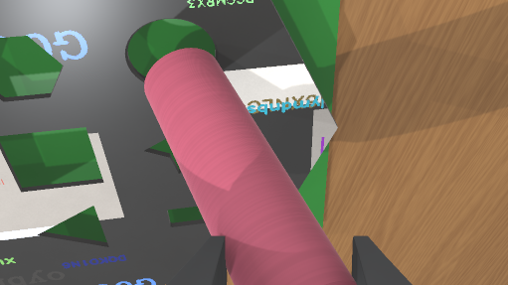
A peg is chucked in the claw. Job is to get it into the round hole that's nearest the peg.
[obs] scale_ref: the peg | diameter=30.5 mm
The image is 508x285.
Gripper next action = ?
Tilt the peg's tail end 18° left, pivoting on its leading end. Move the peg 3.1 mm left and 4.6 mm toward the camera. Then guide it straight in.
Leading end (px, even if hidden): [180, 76]
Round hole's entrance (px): [172, 55]
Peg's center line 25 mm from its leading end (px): [203, 117]
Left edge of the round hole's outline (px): [127, 56]
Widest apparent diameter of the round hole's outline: 88 px
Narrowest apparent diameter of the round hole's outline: 68 px
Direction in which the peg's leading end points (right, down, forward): [-0.45, -0.62, 0.64]
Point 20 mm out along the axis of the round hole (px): [172, 89]
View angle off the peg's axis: 43°
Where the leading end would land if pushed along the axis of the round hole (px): [180, 64]
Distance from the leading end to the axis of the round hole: 5.6 mm
